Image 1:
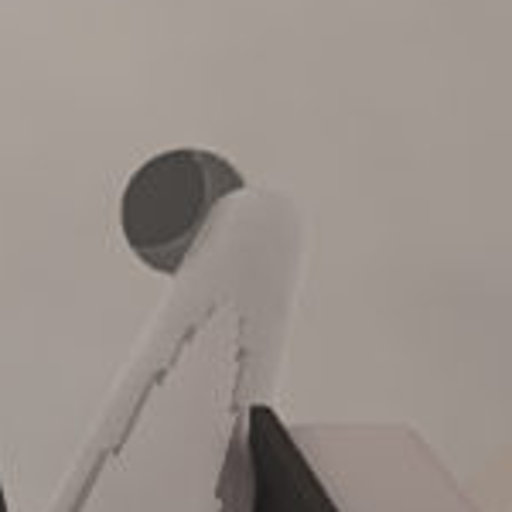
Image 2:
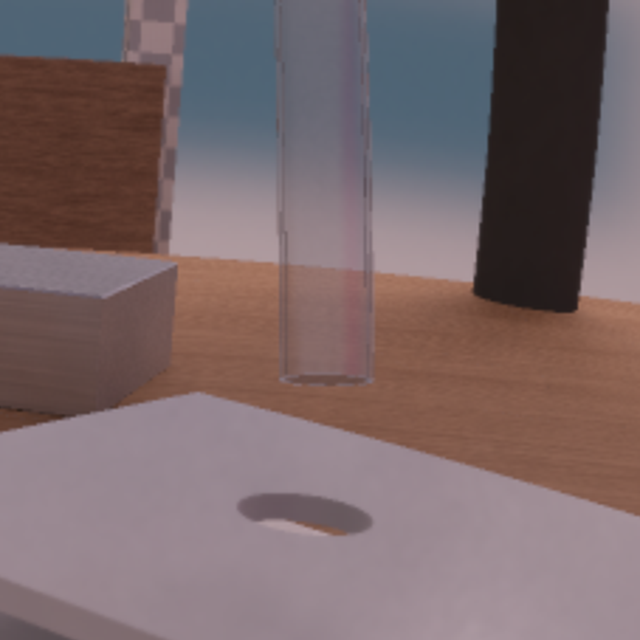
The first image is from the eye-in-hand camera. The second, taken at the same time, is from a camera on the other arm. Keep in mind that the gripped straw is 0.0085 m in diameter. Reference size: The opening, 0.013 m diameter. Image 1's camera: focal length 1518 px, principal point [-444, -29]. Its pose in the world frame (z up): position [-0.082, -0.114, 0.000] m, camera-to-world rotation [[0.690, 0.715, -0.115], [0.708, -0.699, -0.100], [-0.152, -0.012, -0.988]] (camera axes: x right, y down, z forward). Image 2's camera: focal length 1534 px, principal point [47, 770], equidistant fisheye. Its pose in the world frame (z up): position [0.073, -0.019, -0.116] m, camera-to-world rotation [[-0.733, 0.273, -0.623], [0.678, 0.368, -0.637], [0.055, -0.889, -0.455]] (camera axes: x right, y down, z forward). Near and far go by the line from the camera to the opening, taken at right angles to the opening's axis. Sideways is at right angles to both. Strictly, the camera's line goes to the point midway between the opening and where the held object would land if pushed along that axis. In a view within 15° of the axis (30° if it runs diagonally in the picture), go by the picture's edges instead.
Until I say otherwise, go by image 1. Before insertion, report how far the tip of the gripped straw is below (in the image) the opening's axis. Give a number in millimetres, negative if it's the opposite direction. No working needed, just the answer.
-1.3
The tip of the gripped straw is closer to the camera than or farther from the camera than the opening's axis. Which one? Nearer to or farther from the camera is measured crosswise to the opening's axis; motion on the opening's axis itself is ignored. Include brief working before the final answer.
Image 1: leading end at [256, 235], opening at [189, 214]
Image 2: leading end at [326, 380], opening at [304, 513]
Let g be the gap along the axis, d the offset away from image 1's camera, and s the offset downward in image 1
s ≈ -1.3 mm
In image 1 it looks 5.6 mm out along the axis: 0.27 g + 0.96 d + 0.01 s = 5.6
In image 2 it looks 12.2 mm out along the axis: 0.96 g - 0.27 d + 0.09 s = 12.2
Solving: g = 13.4 mm, d = 2.1 mm
=> Farther
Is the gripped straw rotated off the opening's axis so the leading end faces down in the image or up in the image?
Up
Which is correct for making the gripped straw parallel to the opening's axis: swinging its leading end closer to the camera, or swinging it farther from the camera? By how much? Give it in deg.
Closer, 16°
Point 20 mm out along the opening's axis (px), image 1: [250, 248]
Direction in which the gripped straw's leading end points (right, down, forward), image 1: [0.48, -0.04, 0.88]
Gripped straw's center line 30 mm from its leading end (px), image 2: [322, 64]
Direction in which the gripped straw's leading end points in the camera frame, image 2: [-0.01, 0.99, 0.12]
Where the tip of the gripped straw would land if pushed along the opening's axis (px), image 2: [310, 521]
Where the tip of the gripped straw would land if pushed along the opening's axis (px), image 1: [215, 213]
